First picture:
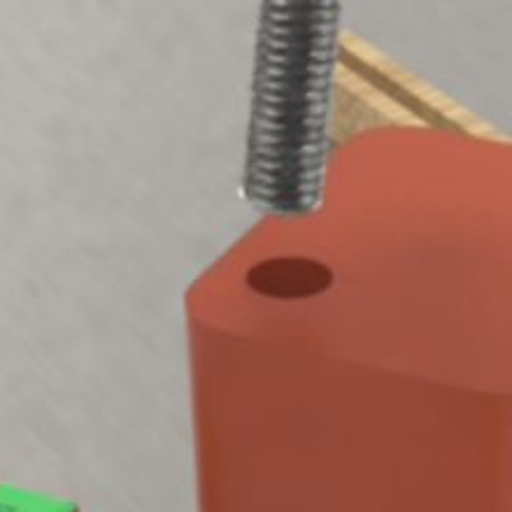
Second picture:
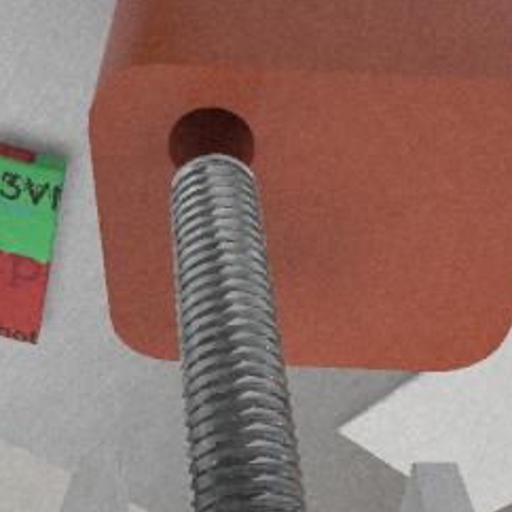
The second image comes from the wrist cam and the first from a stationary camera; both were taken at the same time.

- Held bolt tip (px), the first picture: (279, 200)
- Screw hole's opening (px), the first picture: (289, 277)
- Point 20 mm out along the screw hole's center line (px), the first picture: (285, 149)
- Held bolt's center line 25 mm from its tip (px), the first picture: (297, 29)
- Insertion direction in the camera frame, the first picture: [-0.03, 0.78, 0.62]
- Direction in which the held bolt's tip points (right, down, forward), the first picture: [-0.15, 0.82, 0.56]
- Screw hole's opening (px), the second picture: (211, 147)
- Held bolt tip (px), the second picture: (213, 188)
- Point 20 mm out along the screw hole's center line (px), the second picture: (205, 237)
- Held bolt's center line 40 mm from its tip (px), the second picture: (241, 446)
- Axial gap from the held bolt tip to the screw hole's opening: 11.7 mm
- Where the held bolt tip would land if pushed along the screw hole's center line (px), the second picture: (216, 138)
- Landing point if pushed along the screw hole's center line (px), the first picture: (282, 273)
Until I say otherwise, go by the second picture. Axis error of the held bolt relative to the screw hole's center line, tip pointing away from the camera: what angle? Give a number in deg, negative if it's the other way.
-5
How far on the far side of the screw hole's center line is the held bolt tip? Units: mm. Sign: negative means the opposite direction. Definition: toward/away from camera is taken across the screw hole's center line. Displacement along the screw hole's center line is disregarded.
-1.5
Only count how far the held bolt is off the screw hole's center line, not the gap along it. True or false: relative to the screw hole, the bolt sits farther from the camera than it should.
False
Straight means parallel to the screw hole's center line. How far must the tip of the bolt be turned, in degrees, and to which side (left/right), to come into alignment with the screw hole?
7 degrees, right
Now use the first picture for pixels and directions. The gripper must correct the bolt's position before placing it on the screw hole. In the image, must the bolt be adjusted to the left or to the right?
To the right
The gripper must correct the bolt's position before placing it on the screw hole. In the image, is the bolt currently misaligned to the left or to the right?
To the left
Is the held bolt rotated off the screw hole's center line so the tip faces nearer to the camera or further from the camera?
Nearer
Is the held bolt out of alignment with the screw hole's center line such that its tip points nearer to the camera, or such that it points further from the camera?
Nearer
